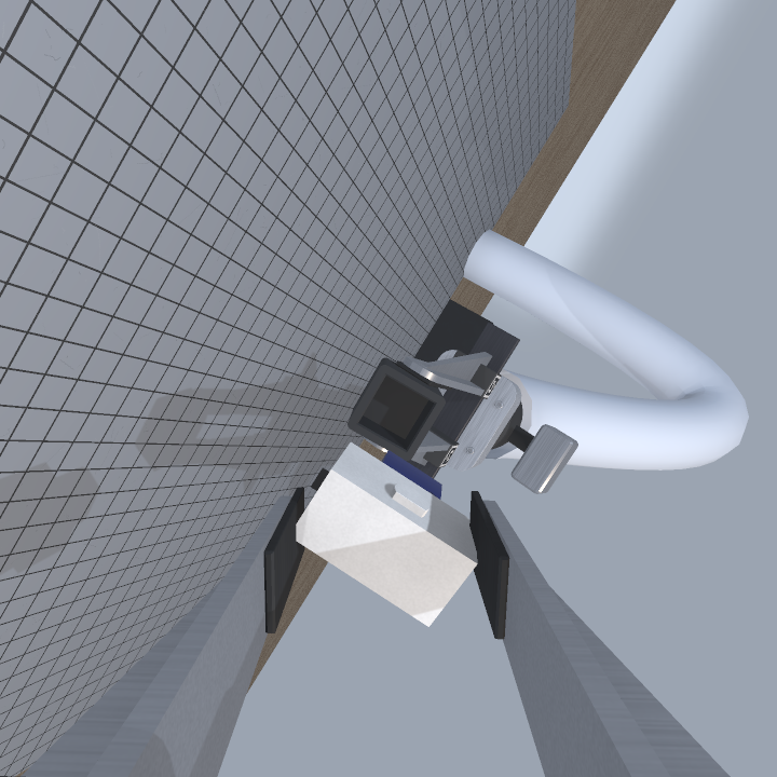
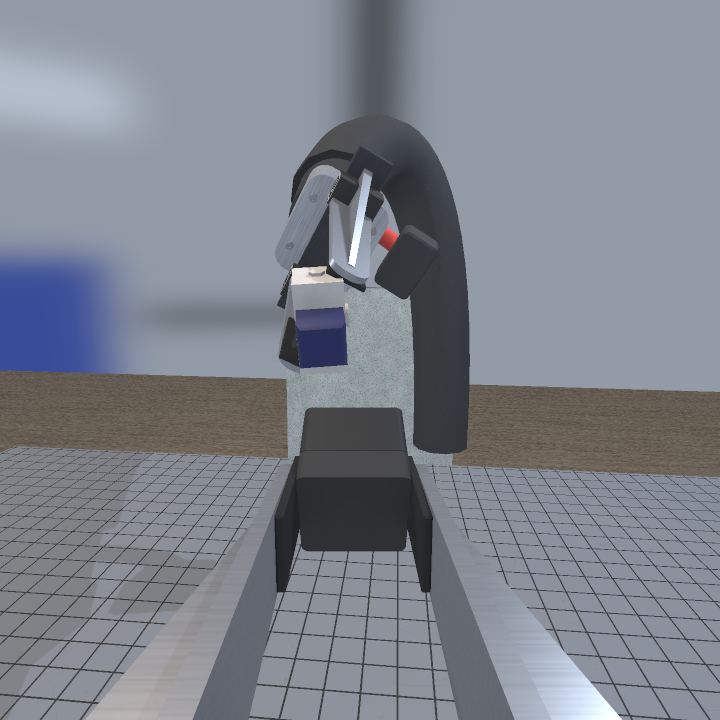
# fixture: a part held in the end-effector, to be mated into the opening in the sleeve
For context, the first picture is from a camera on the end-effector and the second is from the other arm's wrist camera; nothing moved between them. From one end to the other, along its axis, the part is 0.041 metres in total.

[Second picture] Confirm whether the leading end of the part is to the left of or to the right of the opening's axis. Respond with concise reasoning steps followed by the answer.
Tip at (322, 348), opening at (353, 444)
Gap along the axis ≈ 47.1 mm
Pushed straight in, it lands at (314, 425)
Its miss has a component of 39.9 px to the left
Scale that way ≈ 3.15 px/mm
Offset = 39.9 / 3.15 = 12.7 mm
Final answer: Left
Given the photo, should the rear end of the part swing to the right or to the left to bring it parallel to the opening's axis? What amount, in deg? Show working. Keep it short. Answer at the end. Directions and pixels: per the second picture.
Tip at (322, 348)
30 mm back along its center line: (320, 319)
If it were straight, that would be at (326, 313)
The difference has a component of 5.6 px to the left
At about 2.25 px/mm, that's 5.6 / 2.25 = 2.5 mm
Its rear end leans asin(2.5 / 30) = 5° that way, so its tip points to the right
Final answer: Right, 5°
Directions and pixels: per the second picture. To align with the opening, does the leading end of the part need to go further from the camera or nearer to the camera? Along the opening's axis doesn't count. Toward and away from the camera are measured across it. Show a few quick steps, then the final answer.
Tip at (322, 348), opening at (353, 444)
Gap along the axis ≈ 47.1 mm
Pushed straight in, it lands at (314, 425)
Its miss has a component of 17.2 px nearer to the camera
Scale that way ≈ 2.4 px/mm
Offset = 17.2 / 2.4 = 7.2 mm
Final answer: Further
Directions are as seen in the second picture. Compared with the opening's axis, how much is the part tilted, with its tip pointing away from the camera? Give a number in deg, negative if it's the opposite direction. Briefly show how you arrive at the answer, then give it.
Tip at (322, 348)
30 mm back along its center line: (320, 319)
If it were straight, that would be at (326, 313)
The difference has a component of 5.9 px further from the camera
At about 2.01 px/mm, that's 5.9 / 2.01 = 2.9 mm
Its rear end leans asin(2.9 / 30) = 6° that way, so its tip points nearer to the camera
Final answer: -6
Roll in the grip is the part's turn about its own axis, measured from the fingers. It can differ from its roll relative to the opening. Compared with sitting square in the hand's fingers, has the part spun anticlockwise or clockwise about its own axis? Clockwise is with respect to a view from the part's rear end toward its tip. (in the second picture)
Clockwise
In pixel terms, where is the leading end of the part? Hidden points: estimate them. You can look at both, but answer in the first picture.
(399, 487)
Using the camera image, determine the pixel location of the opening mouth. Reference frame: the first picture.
(396, 413)
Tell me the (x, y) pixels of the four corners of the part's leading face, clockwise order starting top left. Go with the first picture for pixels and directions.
(391, 453), (435, 481), (407, 521), (365, 493)
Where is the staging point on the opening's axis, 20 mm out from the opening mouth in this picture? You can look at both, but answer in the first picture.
(396, 424)
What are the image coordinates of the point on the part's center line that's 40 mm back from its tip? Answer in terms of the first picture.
(381, 546)
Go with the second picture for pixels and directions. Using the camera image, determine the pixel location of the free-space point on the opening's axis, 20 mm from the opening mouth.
(353, 406)
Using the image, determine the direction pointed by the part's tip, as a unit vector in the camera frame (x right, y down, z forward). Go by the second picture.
[0.09, 0.47, -0.88]
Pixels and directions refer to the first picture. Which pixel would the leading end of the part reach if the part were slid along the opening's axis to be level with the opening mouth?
(397, 448)
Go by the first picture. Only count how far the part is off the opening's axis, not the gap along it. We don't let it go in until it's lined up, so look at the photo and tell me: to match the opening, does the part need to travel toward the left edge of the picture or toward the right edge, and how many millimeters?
Toward the left edge, 0.7 mm
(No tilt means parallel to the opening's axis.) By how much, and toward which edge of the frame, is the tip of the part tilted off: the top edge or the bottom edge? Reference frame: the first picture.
2° toward the top edge
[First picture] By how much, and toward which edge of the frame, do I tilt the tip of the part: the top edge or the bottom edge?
2° toward the bottom edge
